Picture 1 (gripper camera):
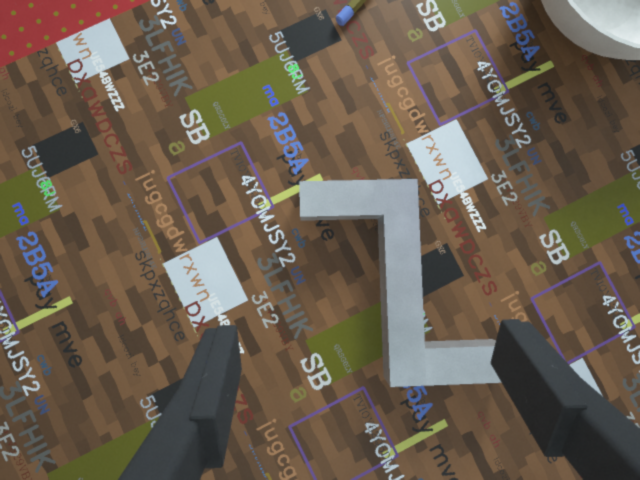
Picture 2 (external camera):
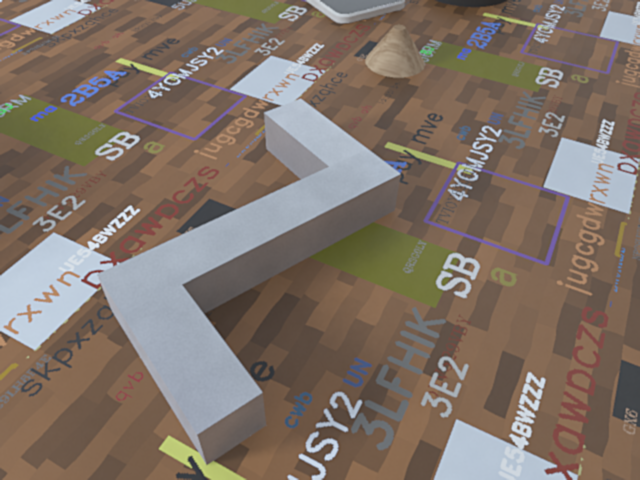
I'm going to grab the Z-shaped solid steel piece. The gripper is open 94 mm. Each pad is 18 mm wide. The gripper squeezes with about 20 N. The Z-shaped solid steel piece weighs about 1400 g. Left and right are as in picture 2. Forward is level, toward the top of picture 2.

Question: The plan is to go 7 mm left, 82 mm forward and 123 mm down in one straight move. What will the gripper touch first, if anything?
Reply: Nothing
